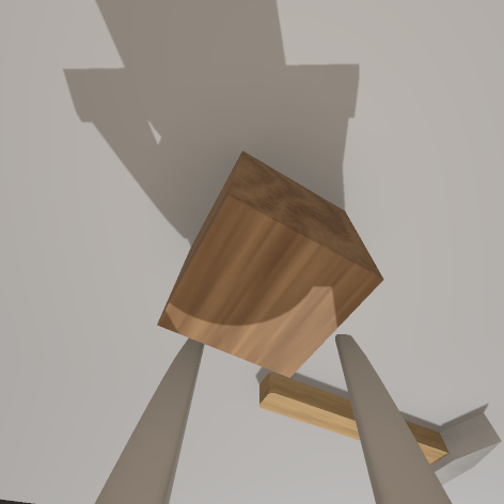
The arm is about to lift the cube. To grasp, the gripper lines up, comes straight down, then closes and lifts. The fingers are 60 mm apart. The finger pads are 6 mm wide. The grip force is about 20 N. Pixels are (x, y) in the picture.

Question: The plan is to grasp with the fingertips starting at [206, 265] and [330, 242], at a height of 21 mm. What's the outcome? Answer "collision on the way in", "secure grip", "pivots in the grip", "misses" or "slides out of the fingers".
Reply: collision on the way in
